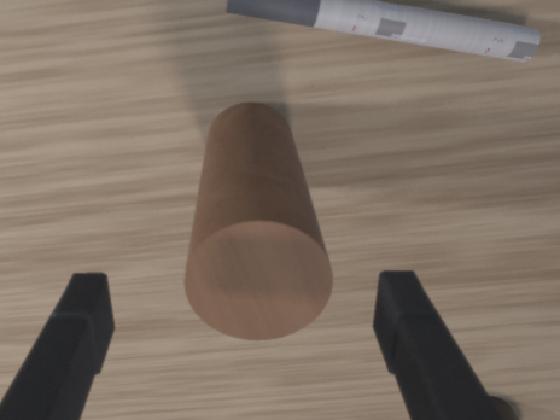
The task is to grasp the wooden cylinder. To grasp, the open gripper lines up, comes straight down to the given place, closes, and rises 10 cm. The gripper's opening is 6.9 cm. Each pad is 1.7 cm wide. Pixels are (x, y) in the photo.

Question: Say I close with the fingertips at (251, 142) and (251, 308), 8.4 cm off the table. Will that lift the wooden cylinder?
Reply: Yes
